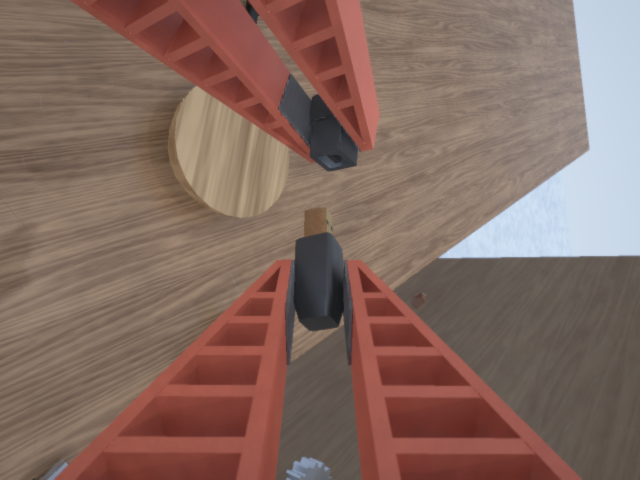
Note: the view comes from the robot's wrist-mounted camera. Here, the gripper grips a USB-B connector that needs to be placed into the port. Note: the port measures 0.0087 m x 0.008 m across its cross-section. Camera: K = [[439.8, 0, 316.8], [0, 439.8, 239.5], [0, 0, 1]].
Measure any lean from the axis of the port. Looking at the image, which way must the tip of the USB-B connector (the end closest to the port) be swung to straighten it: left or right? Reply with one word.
right
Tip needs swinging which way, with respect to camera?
Toward the camera.
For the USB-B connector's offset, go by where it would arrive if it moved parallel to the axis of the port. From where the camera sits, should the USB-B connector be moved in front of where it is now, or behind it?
behind
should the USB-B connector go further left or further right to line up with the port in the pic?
further right
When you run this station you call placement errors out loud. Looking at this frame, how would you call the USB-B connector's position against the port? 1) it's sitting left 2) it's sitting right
1
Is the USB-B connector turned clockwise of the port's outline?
Yes.
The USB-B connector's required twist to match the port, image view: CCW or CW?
CCW
